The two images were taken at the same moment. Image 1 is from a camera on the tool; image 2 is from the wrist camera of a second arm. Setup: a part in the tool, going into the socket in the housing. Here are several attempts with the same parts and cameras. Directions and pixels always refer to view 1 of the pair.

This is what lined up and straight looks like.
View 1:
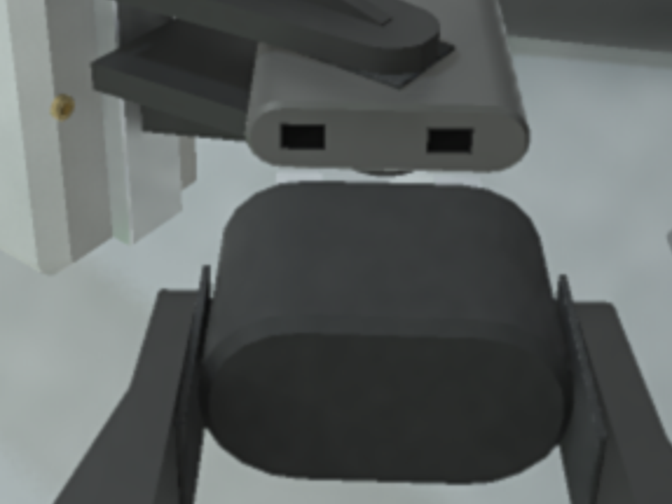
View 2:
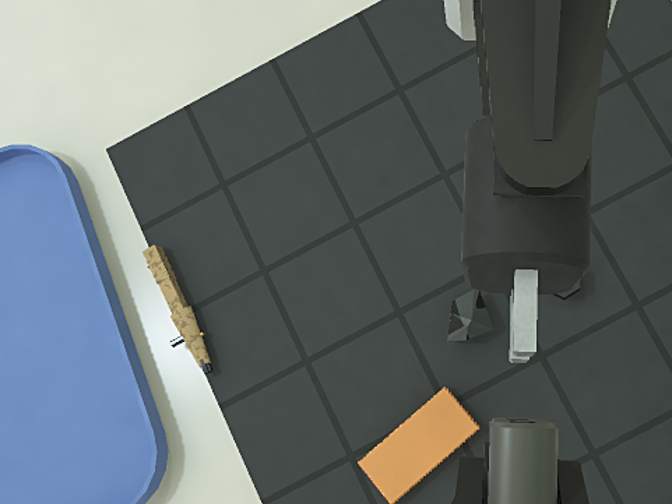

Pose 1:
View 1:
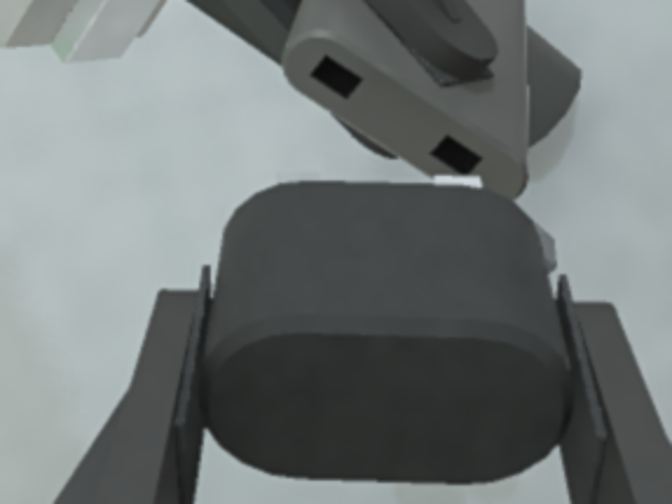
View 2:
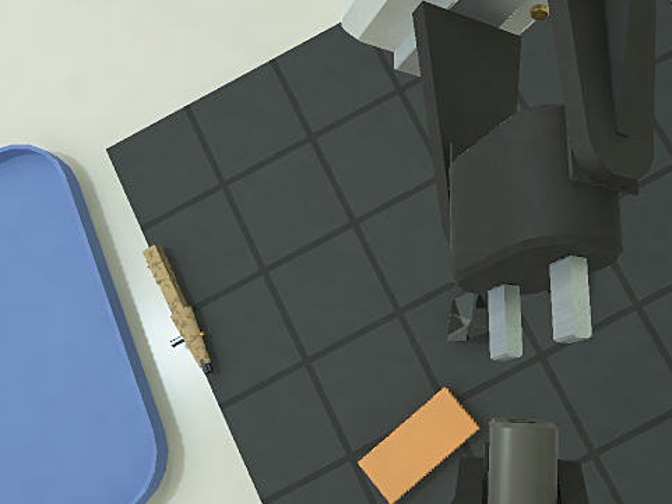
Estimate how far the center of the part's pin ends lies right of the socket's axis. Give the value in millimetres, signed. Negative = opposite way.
-1.1
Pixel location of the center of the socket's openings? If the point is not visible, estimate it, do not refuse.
[396, 117]
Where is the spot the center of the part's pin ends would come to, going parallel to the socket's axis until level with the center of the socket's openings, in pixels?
[386, 132]

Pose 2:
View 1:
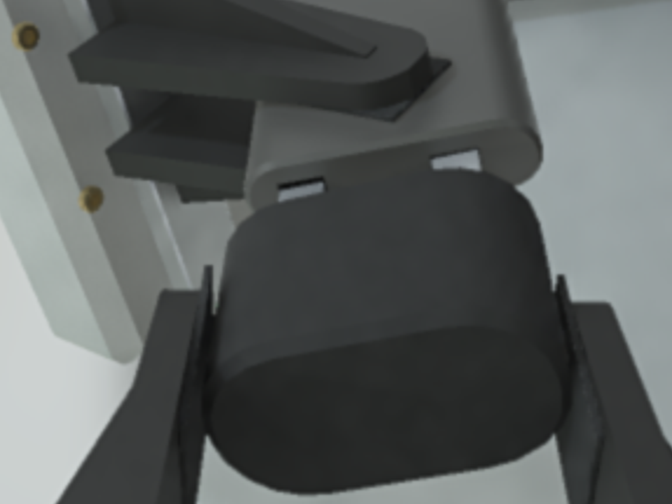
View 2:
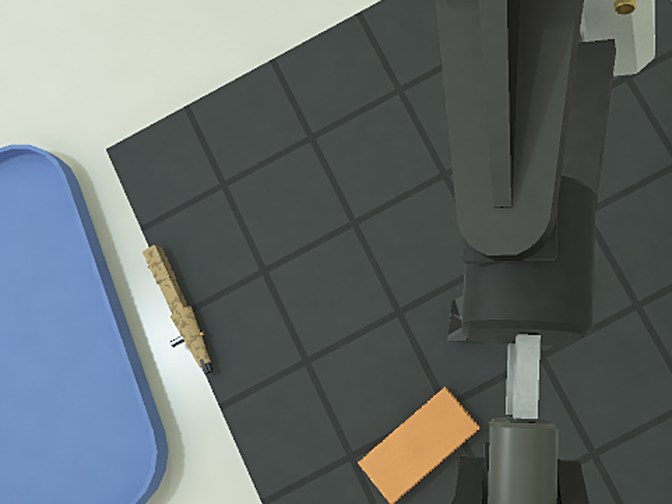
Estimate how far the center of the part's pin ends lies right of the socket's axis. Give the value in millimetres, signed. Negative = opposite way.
0.1
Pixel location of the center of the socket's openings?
[379, 179]
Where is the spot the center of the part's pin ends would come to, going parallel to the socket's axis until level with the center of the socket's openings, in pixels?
[380, 179]

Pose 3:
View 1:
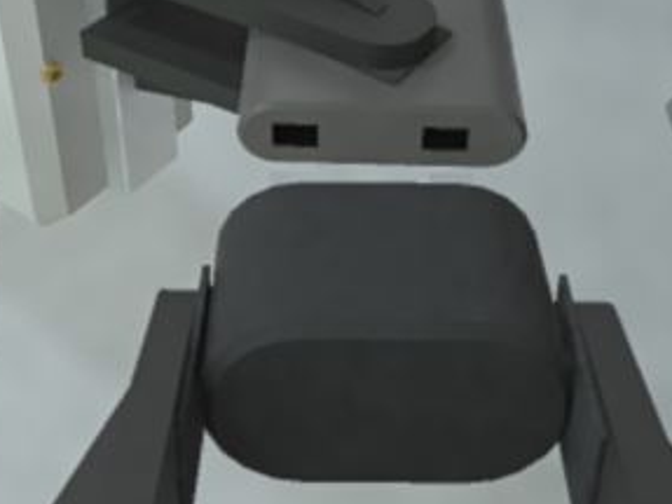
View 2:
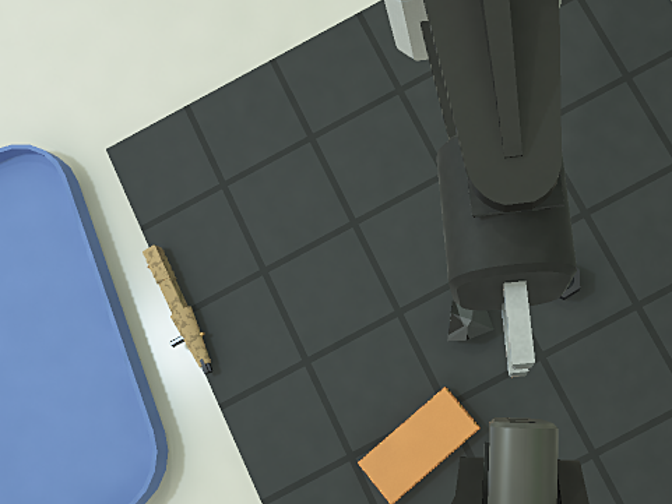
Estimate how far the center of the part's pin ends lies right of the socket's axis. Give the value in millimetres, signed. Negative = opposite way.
0.0
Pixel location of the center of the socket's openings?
[370, 137]
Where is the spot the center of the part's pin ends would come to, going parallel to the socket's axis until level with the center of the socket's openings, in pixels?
[369, 137]
